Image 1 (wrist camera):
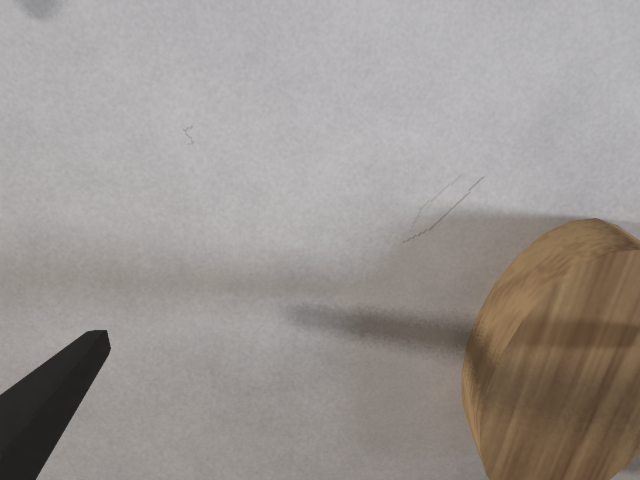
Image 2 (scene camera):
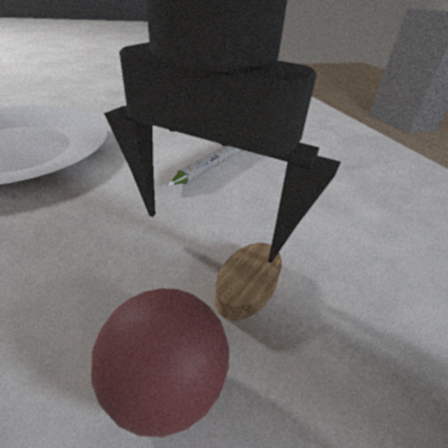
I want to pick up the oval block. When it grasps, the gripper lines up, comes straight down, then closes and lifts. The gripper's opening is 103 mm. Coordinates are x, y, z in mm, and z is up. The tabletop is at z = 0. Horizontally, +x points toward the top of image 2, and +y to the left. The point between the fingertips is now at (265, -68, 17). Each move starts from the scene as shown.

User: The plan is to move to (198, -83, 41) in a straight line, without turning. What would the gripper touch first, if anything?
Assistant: Nothing

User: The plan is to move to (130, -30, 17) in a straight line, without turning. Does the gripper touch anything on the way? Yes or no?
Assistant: No

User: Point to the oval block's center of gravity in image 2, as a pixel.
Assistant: (249, 278)
